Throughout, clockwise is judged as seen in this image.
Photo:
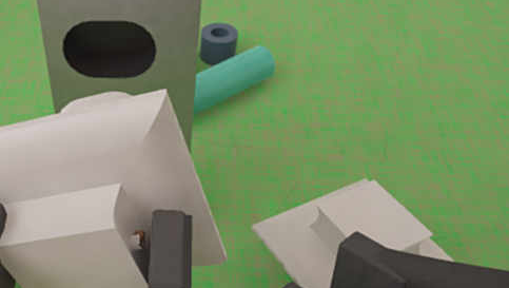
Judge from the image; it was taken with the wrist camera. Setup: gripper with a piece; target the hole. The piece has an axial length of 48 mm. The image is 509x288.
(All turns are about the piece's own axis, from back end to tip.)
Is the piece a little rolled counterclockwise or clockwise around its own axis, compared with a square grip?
counterclockwise
